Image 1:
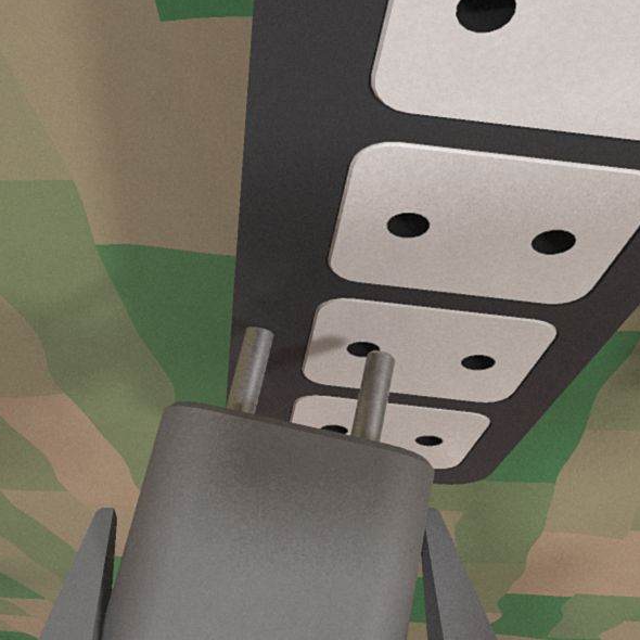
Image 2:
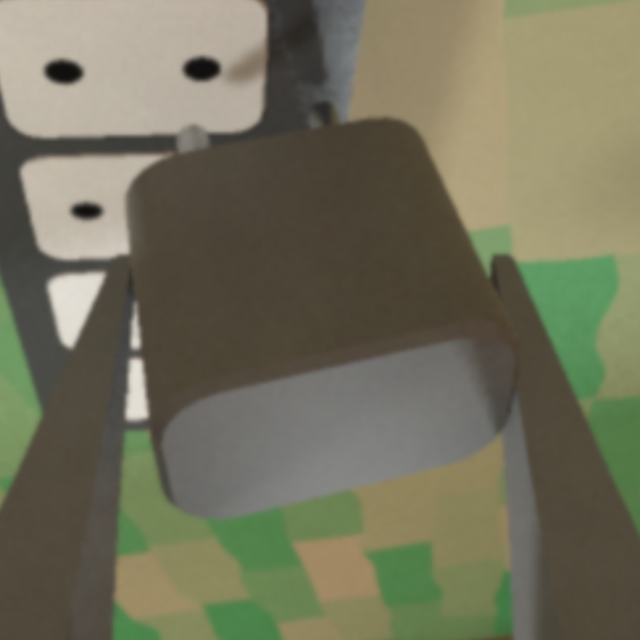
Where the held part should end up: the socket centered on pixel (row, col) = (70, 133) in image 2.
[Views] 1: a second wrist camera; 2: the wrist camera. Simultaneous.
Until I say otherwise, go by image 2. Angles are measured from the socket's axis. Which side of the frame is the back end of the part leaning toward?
Right
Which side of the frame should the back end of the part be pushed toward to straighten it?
Left
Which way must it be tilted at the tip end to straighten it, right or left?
right
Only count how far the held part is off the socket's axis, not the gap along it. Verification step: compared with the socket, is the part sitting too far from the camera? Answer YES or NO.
YES
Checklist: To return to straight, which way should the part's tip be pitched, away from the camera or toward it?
The tip should be pitched 11° toward the camera.
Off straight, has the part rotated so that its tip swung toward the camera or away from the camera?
Away from the camera
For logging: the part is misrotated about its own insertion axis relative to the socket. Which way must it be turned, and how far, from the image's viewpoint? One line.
clockwise 4 degrees
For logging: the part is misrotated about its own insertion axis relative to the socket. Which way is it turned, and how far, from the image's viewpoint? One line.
counterclockwise 4 degrees
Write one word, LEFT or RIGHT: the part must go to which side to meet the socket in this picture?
LEFT
